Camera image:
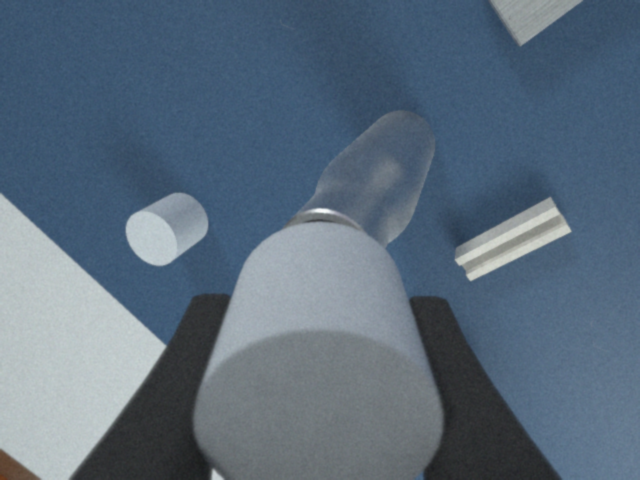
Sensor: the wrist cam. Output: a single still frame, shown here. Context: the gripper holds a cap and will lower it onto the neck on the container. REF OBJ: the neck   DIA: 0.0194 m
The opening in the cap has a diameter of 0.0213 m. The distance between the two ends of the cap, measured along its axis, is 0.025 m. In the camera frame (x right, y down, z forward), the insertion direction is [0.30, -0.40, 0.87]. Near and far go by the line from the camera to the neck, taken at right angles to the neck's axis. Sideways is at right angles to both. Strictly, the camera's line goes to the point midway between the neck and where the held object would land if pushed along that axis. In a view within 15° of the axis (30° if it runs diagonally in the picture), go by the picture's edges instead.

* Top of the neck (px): (324, 258)
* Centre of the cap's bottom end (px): (320, 297)
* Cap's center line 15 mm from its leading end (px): (319, 362)
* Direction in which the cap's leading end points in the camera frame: [0.00, -0.42, 0.91]
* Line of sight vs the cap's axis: 32 deg
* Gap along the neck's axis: 15.5 mm
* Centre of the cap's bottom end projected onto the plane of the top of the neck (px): (345, 254)

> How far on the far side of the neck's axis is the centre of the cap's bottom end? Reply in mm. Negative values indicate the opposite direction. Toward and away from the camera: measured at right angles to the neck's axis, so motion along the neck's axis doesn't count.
-3.3

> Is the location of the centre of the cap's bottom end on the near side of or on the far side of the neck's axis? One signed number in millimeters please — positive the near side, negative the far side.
3.3

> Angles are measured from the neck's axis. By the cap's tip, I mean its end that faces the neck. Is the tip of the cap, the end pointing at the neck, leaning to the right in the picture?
No

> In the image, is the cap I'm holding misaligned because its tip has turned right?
No
